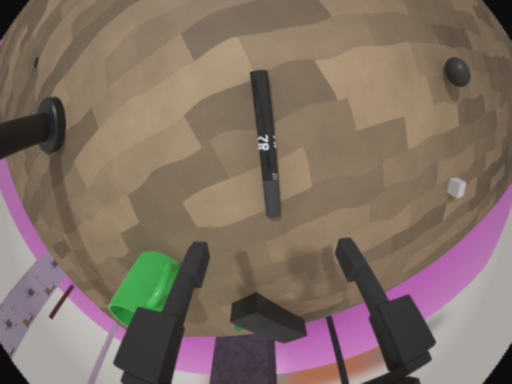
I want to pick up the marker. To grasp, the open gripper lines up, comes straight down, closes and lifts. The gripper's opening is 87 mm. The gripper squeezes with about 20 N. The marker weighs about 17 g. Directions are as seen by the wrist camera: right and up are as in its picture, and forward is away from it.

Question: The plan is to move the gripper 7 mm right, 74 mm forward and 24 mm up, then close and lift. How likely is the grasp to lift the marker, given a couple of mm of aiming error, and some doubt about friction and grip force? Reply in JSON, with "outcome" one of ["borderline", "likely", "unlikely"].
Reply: {"outcome": "borderline"}
